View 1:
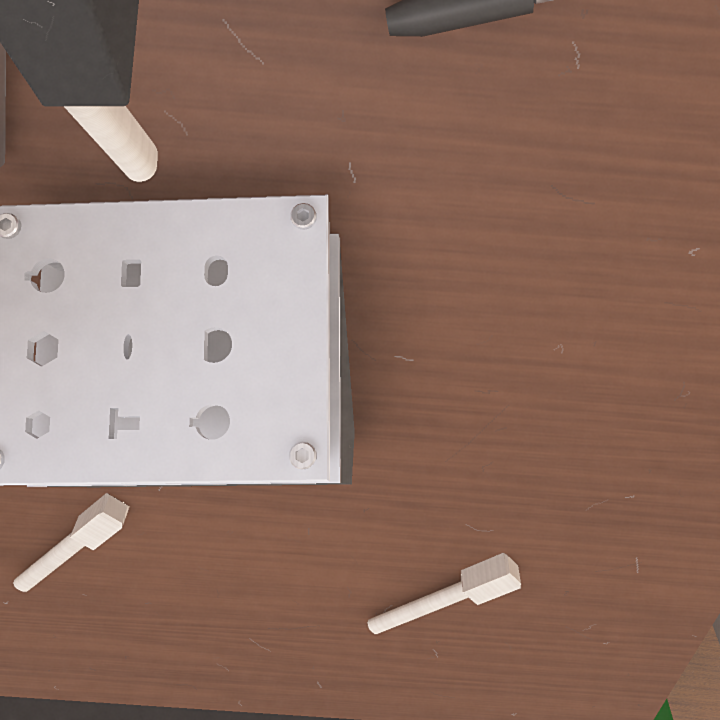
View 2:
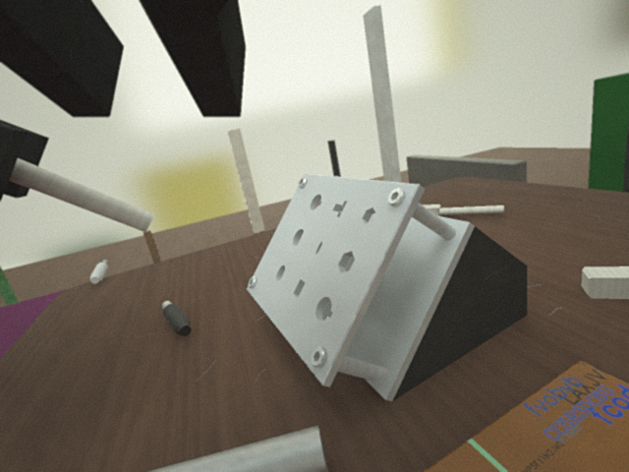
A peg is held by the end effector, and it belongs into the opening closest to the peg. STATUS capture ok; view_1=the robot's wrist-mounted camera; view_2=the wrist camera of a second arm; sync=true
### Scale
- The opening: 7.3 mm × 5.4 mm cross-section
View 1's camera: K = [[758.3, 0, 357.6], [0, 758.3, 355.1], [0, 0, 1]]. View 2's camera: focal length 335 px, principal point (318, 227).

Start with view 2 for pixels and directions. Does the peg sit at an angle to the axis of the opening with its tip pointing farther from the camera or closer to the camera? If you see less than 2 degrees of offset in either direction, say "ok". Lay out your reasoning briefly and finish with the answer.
Tip at (149, 223)
30 mm back along its center line: (51, 184)
If it were straight, that would be at (52, 183)
The difference has a component of 0.3 px closer to the camera
At about 0.56 px/mm, that's 0.3 / 0.56 = 0.5 mm
Its rear end leans asin(0.5 / 30) = 1° that way, so its tip points farther from the camera
Final answer: ok

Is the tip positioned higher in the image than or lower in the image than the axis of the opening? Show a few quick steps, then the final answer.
Tip at (149, 223), opening at (280, 273)
Gap along the axis ≈ 55.0 mm
Pushed straight in, it lands at (277, 275)
Its miss has a component of 3.1 px down in the image
Scale that way ≈ 2.33 px/mm
Offset = 3.1 / 2.33 = 1.3 mm
Final answer: Lower

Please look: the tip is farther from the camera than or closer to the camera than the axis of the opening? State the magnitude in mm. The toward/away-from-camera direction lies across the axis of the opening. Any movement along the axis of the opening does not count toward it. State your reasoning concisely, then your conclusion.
View 2: tip at (149, 223), opening at (280, 273)
View 1: tip at (141, 160), opening at (216, 270)
Let g be the gap along the axis, d the offset away from view 2's camera, and s the offset downward in view 2
s ≈ 1.3 mm
In view 2 it looks 49.9 mm out along the axis: 0.89 g + 0.45 d = 49.9
In view 1 it looks 2.4 mm across the axis (right is positive): 0.85 d + 0.53 s = 2.4
Solving: g = 55.0 mm, d = 2.0 mm
Final answer: Farther, 2.0 mm

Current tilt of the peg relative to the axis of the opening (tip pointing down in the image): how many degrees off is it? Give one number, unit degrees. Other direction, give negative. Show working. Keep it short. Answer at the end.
Tip at (149, 223)
30 mm back along its center line: (51, 184)
If it were straight, that would be at (52, 183)
The difference has a component of 0.8 px down in the image
At about 3.28 px/mm, that's 0.8 / 3.28 = 0.2 mm
Its rear end leans asin(0.2 / 30) = 0° that way
Final answer: 0
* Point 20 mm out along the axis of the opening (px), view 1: (191, 242)
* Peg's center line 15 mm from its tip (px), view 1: (101, 113)
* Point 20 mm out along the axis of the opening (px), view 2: (239, 256)
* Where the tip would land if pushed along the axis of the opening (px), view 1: (223, 263)
